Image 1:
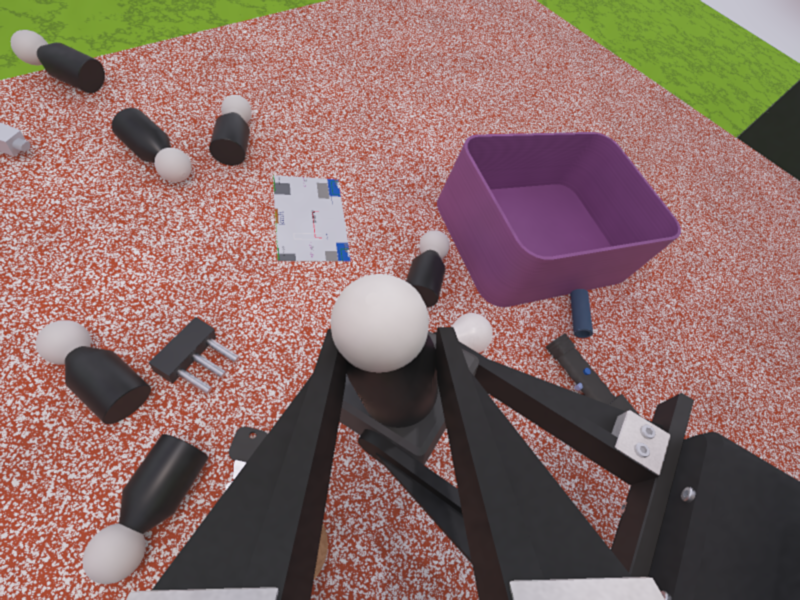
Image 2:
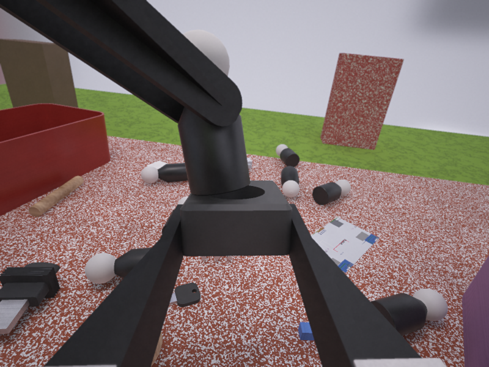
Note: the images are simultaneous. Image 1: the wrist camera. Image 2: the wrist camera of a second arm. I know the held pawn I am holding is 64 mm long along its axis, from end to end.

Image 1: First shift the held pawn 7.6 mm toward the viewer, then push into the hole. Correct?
Not yet. That move goes the wrong way. Swing the held pawn's tail end 5.7° to the right and 6.6° away from the viewer, pivoting on its leading end. Shift the held pawn 7.6 mm away from the viewer. Then slide it straight in.
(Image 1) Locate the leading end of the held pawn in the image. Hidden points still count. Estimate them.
x=399, y=389
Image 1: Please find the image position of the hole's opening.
x=400, y=373
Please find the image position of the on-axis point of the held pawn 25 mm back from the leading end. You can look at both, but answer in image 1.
x=391, y=363
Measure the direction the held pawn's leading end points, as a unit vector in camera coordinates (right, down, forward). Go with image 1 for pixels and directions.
[0.09, 0.49, 0.87]
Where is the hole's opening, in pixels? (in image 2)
x=235, y=191
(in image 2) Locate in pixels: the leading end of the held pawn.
x=220, y=187
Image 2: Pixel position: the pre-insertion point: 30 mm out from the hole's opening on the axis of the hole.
x=235, y=124
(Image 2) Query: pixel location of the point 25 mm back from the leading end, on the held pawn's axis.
x=211, y=131
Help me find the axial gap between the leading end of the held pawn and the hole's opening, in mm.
2.7 mm
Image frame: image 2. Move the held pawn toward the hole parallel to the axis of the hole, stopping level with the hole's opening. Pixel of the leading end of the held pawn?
x=220, y=193
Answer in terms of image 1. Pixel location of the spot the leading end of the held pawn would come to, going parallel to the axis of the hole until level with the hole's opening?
x=399, y=392
